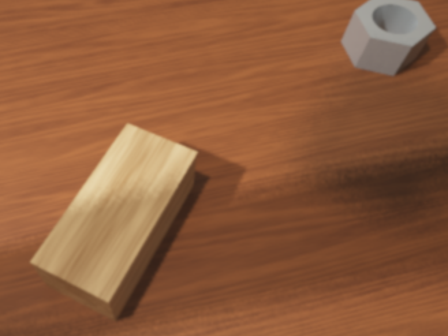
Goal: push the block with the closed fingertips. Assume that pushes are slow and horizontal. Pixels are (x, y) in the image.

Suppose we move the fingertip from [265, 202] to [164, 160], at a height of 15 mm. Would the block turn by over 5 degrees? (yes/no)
yes

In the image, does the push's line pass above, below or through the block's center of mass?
Above it

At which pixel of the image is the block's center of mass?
[121, 219]

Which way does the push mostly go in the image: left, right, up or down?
left
